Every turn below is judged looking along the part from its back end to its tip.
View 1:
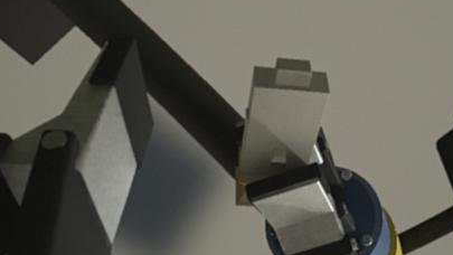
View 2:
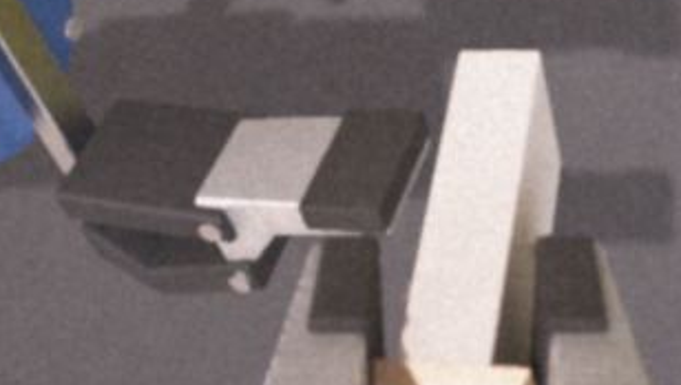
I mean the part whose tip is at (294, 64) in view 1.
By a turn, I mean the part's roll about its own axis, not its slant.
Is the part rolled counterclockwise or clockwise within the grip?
Counterclockwise
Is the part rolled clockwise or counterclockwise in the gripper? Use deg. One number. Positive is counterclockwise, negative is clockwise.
11
